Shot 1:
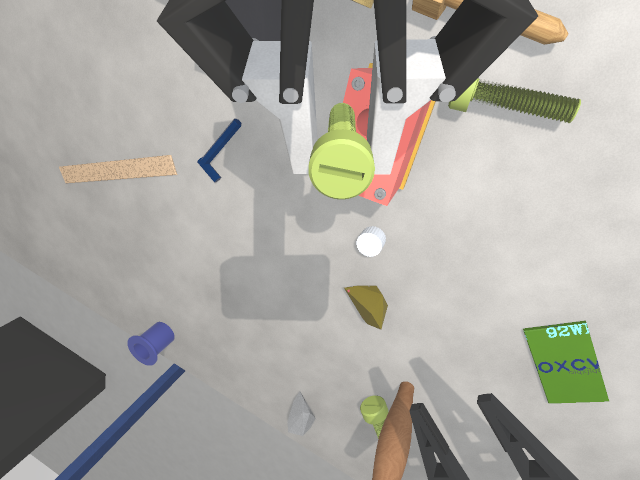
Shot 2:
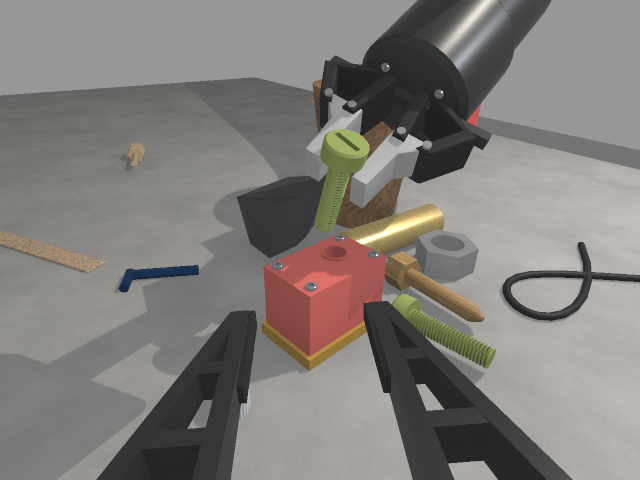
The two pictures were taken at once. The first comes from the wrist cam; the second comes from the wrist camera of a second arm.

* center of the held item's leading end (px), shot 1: (342, 115)
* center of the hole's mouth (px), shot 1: (369, 122)
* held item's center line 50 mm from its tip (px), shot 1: (341, 161)
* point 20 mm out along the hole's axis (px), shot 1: (358, 128)
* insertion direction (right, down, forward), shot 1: [0.36, -0.40, 0.84]
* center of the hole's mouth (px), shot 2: (334, 251)
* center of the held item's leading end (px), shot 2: (324, 225)
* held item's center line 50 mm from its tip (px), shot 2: (343, 156)
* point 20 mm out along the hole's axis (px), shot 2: (336, 220)
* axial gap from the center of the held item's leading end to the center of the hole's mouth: 12 mm
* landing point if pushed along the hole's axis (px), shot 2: (323, 243)
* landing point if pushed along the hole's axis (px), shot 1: (350, 112)

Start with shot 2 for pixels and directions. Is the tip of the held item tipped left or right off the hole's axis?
left

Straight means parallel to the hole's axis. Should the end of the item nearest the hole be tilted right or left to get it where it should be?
right

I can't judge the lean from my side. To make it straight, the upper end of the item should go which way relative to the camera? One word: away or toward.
away

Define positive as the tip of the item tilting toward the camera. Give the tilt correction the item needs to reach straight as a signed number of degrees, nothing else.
20

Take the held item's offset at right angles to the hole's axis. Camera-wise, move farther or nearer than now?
Nearer

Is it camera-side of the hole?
No.

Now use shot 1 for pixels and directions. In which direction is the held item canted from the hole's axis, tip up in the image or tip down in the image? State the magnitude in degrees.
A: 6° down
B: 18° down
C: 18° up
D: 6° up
C

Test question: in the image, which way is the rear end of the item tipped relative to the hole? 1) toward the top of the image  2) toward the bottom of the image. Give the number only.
2
